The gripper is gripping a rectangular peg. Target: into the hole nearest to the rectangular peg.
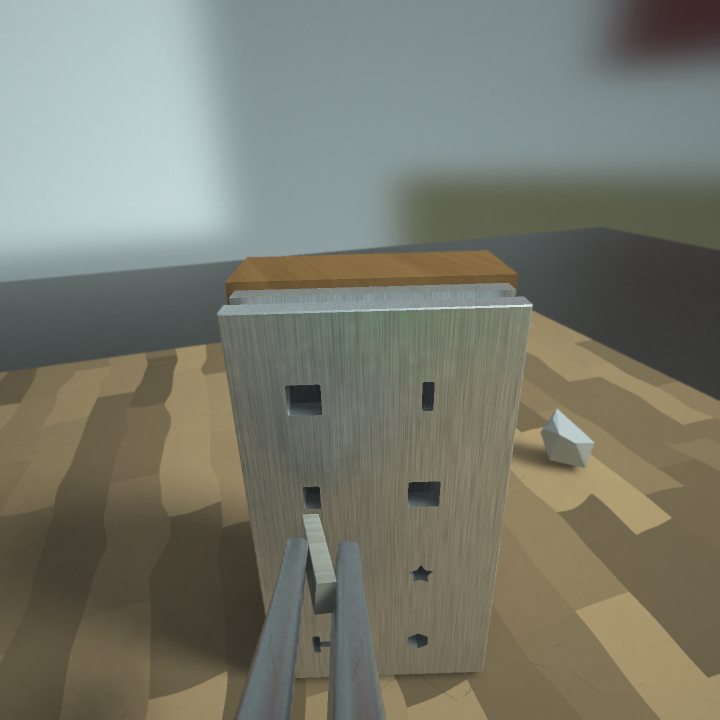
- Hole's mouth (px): (312, 498)
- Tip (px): (309, 527)
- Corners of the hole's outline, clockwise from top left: (302, 487), (319, 486), (321, 508), (304, 509)
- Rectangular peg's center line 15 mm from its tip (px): (317, 564)
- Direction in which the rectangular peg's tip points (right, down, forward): [-0.24, -0.26, 0.94]
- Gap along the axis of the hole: 13 mm
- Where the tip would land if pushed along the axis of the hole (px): (312, 495)
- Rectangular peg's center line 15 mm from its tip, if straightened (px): (304, 573)
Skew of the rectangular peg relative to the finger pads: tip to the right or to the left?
Left
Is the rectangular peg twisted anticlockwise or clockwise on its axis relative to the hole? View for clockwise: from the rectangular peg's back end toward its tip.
Clockwise
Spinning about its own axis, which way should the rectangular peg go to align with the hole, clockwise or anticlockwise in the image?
It should go anticlockwise.
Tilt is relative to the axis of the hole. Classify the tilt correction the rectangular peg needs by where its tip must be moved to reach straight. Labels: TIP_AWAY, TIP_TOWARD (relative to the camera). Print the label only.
TIP_TOWARD
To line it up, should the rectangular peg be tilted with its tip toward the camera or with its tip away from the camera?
Tilt it 11° with its tip toward the camera.
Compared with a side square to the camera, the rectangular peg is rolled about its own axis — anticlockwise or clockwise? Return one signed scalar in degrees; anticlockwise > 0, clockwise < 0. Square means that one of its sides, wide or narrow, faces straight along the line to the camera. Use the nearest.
-14
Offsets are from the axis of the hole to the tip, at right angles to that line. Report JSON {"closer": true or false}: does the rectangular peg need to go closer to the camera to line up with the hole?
{"closer": false}
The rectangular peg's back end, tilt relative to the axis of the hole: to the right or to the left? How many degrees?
11 deg right
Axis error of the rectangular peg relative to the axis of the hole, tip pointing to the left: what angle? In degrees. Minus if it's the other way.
11
